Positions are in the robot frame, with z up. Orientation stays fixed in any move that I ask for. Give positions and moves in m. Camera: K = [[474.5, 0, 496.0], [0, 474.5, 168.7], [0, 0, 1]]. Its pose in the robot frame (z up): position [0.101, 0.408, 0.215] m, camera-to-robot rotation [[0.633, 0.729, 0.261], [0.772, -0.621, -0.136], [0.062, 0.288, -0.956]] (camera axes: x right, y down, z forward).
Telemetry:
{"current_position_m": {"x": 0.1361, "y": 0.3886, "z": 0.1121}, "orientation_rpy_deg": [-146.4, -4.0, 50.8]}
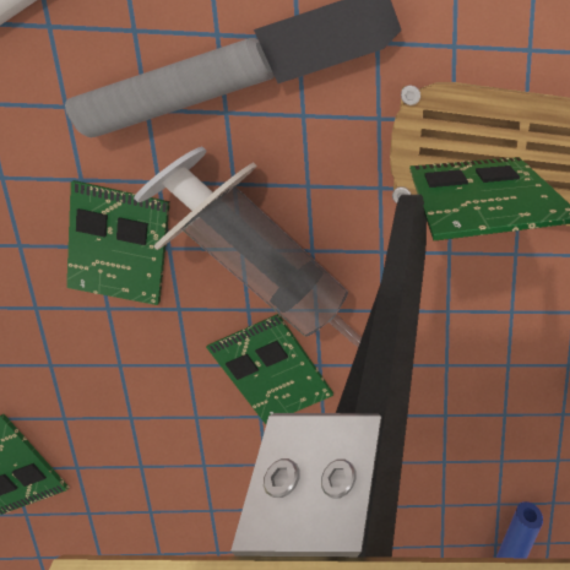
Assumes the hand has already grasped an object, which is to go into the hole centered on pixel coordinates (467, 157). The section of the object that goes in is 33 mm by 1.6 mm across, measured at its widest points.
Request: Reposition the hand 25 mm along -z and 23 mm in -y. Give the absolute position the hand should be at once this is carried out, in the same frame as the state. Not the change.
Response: {"x": 0.1361, "y": 0.3656, "z": 0.0871}

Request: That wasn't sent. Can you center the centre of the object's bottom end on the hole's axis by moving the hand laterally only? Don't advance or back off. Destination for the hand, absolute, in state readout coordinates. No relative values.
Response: {"x": 0.1413, "y": 0.3848, "z": 0.1121}
